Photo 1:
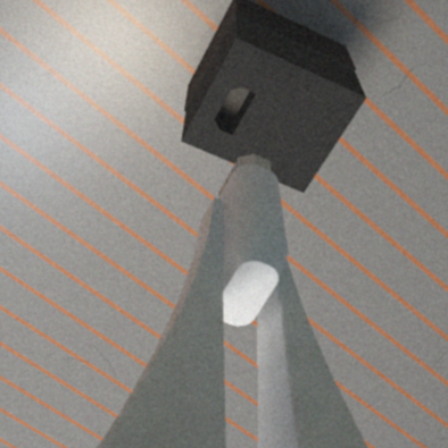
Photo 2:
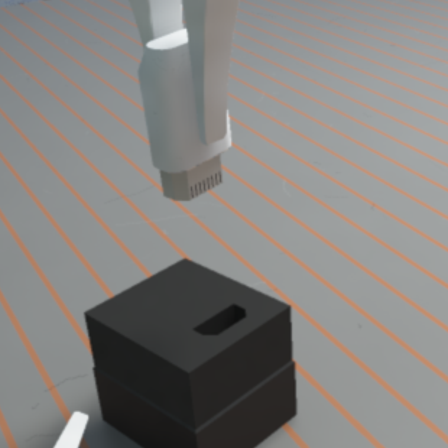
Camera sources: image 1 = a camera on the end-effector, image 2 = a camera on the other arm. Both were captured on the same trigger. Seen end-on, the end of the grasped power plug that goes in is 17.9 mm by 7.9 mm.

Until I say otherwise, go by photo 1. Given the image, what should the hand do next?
Swing the grasped power plug's tail end 3 degrees farther from the camera, pivoting on its tip. Shift the grasped power plug 2.2 mm left and 4.5 mm farther from the camera. Then push it straight in.
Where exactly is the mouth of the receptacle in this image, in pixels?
(233, 109)
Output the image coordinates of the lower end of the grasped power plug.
(241, 180)
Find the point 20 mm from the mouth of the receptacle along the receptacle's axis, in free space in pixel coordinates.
(233, 140)
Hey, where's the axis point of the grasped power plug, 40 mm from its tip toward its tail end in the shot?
(245, 287)
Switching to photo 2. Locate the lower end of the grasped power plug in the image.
(197, 187)
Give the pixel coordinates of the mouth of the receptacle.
(222, 320)
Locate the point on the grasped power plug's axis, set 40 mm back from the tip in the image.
(178, 46)
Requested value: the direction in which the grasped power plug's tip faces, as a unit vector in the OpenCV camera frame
[0.07, 0.83, 0.55]
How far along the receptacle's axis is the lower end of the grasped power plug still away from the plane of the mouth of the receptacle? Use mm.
47.4 mm
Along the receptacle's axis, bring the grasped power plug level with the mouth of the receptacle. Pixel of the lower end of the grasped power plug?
(211, 328)
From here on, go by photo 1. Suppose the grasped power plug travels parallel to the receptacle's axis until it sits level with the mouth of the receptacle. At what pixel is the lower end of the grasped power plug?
(239, 98)
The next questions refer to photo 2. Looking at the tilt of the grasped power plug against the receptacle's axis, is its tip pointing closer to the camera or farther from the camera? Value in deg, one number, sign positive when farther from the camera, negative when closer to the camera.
2
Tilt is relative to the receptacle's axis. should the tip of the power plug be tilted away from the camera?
no
